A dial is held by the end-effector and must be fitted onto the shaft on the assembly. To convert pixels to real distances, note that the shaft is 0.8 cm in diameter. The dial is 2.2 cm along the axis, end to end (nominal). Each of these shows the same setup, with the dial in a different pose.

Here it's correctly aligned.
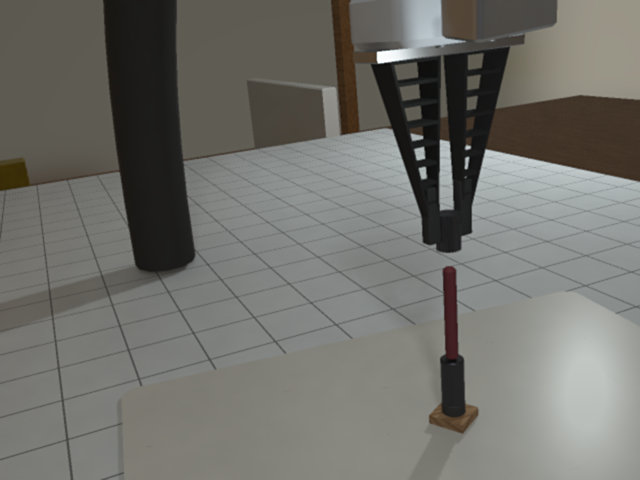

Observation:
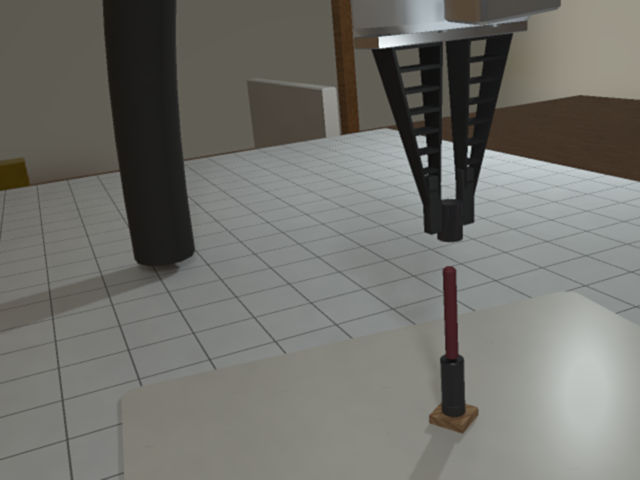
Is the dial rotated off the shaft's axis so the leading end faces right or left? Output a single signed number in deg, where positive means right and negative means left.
-3
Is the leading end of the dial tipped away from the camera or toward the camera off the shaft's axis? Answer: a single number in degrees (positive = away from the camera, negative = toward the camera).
-1
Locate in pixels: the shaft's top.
[449, 267]
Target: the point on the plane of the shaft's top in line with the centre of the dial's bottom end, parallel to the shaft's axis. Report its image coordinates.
[450, 268]
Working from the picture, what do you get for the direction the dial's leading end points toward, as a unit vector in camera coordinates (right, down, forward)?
[0.04, 0.95, 0.31]

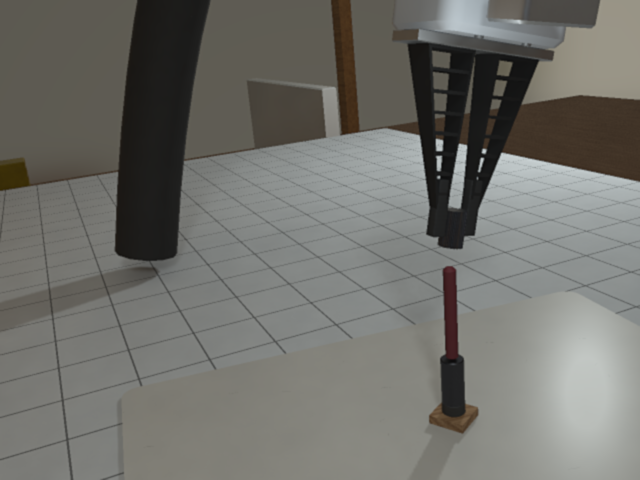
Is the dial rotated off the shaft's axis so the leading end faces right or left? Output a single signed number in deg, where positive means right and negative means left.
-9
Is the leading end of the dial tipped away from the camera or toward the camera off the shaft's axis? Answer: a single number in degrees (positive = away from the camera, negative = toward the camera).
-8
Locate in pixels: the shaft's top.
[449, 267]
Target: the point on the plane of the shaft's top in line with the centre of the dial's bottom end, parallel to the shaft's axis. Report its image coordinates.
[450, 266]
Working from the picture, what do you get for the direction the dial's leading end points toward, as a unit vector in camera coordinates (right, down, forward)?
[-0.09, 0.97, 0.21]
